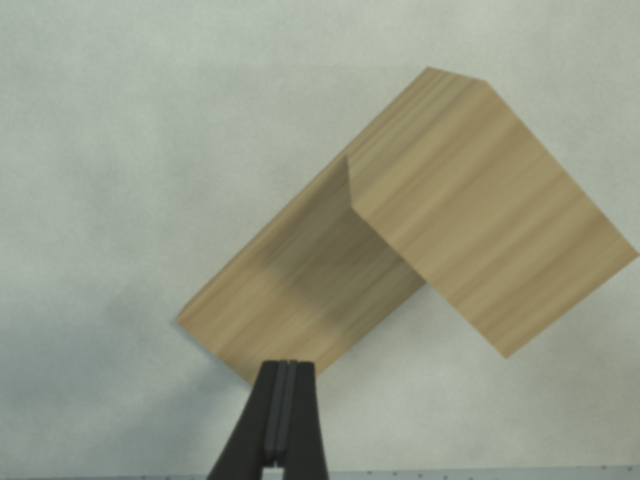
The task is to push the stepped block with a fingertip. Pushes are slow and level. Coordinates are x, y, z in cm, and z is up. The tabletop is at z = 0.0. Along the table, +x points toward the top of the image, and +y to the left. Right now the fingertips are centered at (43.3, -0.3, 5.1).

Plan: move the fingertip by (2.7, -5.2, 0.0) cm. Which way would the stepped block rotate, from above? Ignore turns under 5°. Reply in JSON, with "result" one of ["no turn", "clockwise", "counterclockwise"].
{"result": "counterclockwise"}

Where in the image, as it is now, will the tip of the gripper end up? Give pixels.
(508, 271)

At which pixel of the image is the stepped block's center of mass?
(409, 220)

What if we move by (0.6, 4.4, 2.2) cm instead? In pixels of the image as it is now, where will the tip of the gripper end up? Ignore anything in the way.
(73, 392)
